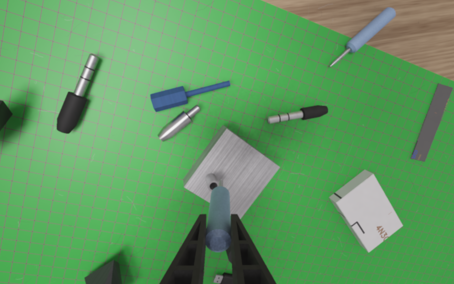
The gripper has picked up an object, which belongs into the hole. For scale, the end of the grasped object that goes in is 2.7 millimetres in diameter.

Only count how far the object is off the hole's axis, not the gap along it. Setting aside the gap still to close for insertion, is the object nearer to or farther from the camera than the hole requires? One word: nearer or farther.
nearer

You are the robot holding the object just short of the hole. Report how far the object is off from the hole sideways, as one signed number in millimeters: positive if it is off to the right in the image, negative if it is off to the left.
+6.2 mm

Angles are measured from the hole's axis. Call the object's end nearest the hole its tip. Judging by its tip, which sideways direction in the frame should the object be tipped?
Left

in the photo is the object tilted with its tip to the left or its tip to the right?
right

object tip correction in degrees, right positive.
-10
